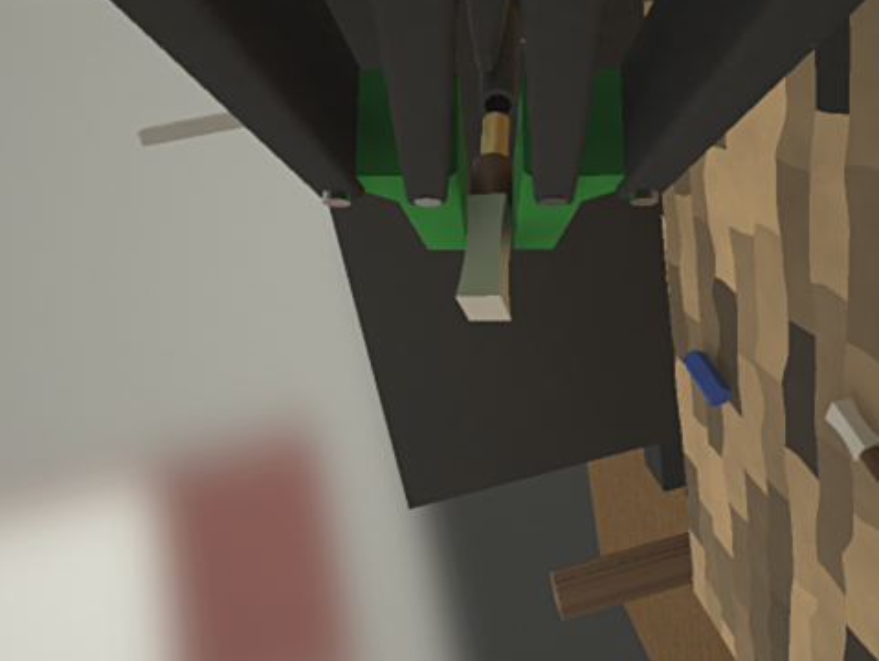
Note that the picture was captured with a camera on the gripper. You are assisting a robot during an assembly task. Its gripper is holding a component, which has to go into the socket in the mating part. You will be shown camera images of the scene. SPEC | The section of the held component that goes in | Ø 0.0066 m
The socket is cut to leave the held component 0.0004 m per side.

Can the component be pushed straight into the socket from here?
Not yet. Tilt the component's rear end 11.8° closer to the camera, pivoting on its tip. Move the component 9.9 mm farther from the camera. Then slide it straight in.
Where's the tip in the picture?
x=496, y=120
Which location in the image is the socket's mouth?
x=498, y=105
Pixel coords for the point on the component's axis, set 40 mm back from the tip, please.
x=486, y=267
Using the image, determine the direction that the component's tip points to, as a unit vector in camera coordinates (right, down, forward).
[0.05, -0.91, 0.41]
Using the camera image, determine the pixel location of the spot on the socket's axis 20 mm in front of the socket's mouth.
x=496, y=157
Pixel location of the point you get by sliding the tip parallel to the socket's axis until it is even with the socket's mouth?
x=498, y=75
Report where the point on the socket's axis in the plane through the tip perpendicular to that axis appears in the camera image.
x=496, y=150
